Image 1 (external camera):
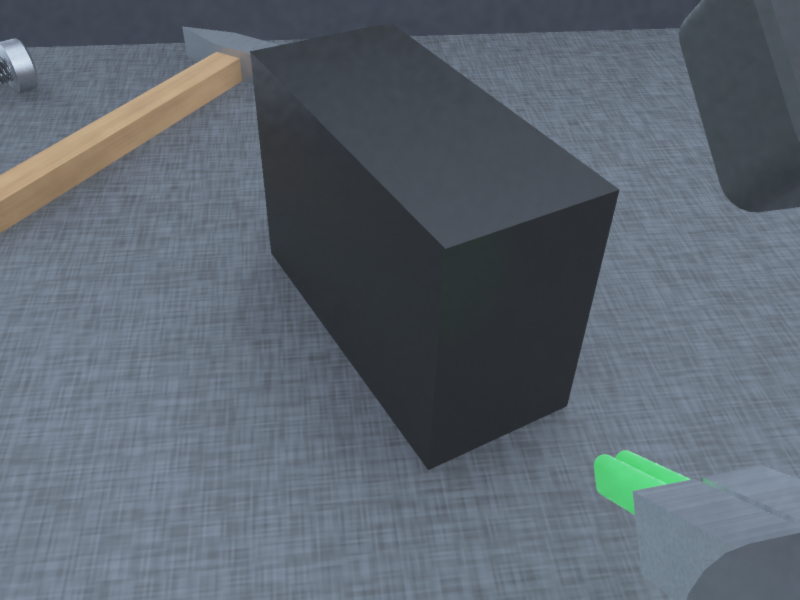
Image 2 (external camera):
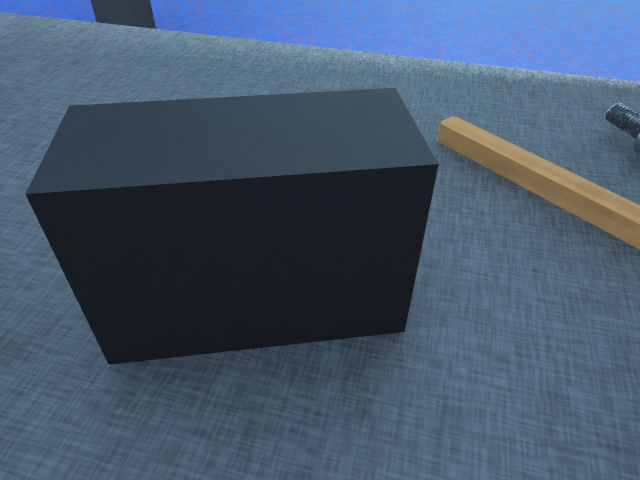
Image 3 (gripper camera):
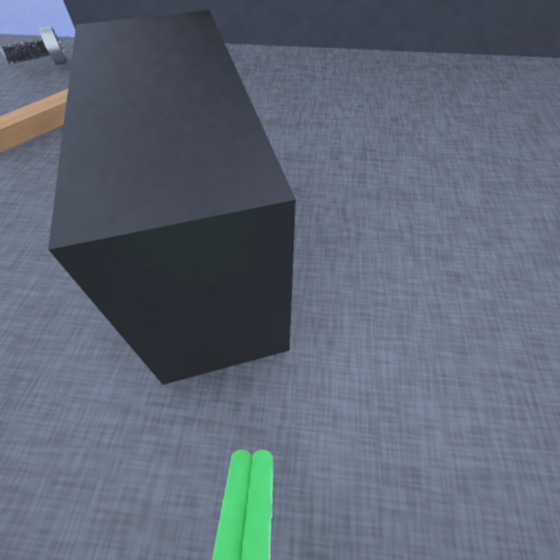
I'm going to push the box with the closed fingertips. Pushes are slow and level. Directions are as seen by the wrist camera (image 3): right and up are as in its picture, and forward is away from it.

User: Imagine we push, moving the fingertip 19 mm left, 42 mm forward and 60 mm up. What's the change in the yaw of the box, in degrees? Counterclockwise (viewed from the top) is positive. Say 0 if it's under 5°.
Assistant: 0

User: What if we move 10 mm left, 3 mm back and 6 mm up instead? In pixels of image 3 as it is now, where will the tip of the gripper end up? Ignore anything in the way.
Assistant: (220, 448)

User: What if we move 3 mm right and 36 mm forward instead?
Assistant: (265, 418)

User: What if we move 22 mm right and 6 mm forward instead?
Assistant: (317, 453)
